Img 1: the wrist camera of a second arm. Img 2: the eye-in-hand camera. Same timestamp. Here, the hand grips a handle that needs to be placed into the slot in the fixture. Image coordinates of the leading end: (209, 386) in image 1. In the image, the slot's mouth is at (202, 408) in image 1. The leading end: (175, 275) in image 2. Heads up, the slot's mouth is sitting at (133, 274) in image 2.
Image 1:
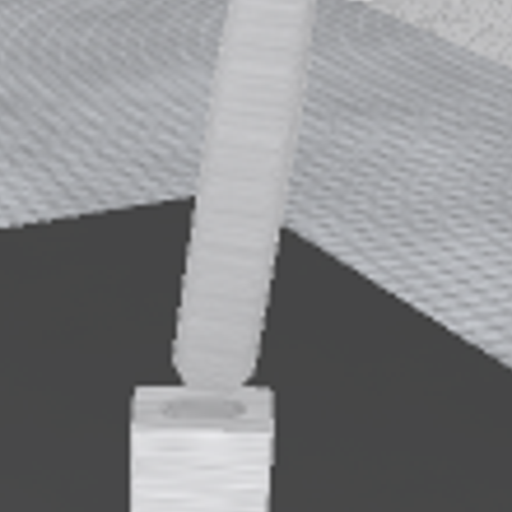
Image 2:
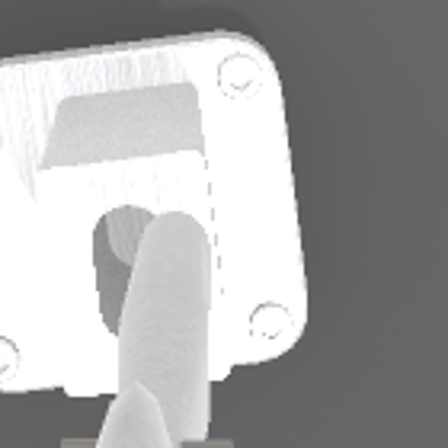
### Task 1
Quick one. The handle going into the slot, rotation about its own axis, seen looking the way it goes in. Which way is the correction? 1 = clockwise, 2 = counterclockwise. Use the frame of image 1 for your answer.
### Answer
2

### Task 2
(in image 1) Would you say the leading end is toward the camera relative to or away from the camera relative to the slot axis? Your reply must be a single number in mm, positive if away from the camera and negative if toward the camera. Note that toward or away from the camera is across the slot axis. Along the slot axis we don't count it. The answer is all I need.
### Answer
-5.0
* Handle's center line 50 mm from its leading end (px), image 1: (255, 108)
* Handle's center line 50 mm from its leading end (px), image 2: (165, 362)
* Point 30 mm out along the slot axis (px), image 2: (128, 350)
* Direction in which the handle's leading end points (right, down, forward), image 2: [0.03, -0.01, 1.00]
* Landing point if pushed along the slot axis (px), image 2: (175, 259)
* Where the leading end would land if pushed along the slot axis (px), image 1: (208, 420)

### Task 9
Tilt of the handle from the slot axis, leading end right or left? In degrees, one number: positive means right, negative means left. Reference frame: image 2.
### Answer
1

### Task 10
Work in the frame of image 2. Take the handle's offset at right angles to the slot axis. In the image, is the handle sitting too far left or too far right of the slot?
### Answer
Right

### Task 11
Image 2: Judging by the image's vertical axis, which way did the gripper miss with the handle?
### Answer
Up
